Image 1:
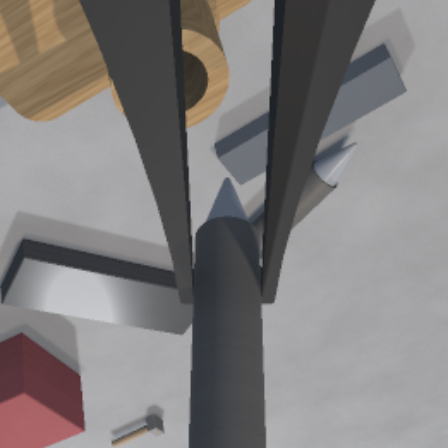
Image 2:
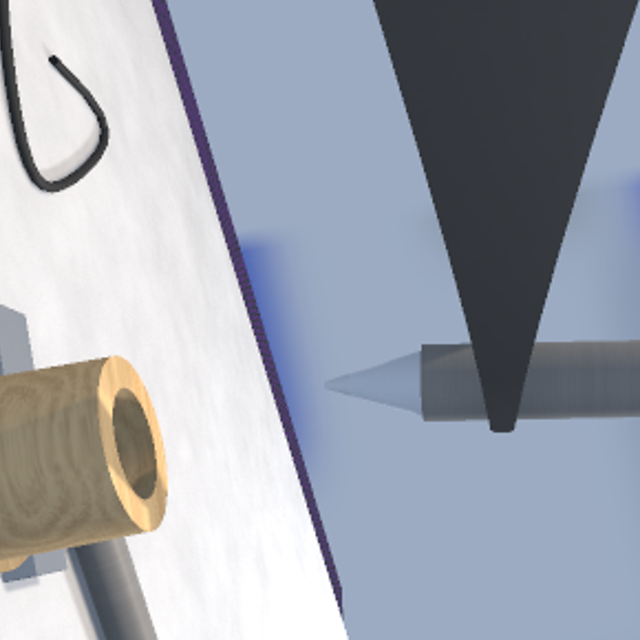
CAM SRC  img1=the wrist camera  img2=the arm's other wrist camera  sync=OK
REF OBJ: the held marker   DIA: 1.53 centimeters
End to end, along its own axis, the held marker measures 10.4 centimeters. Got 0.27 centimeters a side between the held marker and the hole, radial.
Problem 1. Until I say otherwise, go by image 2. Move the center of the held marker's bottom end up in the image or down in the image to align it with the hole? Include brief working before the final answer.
Leading end at [325, 385], hole at [136, 443]
Gap along the axis ≈ 34.6 mm
Pushed straight in, it lands at [146, 417]
Its miss has a component of 23.3 px up in the image
Scale that way ≈ 5.34 px/mm
Offset = 23.3 / 5.34 = 4.4 mm
Answer: down
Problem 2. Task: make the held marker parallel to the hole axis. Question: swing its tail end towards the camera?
no
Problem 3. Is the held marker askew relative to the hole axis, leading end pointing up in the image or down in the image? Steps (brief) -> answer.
Leading end at [325, 385]
50 mm back along its center line: [578, 380]
If it were straight, that would be at [570, 340]
The difference has a component of 40.3 px down in the image
At about 4.99 px/mm, that's 40.3 / 4.99 = 8.1 mm
Its tail end leans asin(8.1 / 50) = 9° that way, so its leading end points up in the image
Answer: up
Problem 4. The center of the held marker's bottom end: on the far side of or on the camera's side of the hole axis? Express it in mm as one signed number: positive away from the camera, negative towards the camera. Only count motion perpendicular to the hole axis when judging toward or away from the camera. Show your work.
Image 2: leading end at [325, 385], hole at [136, 443]
Image 1: leading end at [227, 179], hole at [170, 83]
Let g be the gap along the axis, d the offset away from image 2's camera, and s the offset downward in image 2
s ≈ -4.4 mm
In image 2 it looks 35.8 mm out along the axis: 0.95 g + 0.3 d = 35.8
In image 1 it looks 25.4 mm out along the axis: 0.6 g + 0.69 d + 0.4 s = 25.4
Solving: g = 34.8 mm, d = 9.1 mm
Answer: 9.1
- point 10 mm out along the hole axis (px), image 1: [176, 106]
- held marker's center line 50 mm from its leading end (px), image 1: [227, 347]
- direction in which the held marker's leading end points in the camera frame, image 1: [0.00, -0.83, 0.56]
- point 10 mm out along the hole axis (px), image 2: [191, 433]
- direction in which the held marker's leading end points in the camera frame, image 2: [-1.00, 0.02, -0.01]
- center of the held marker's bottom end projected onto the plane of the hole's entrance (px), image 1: [204, 93]
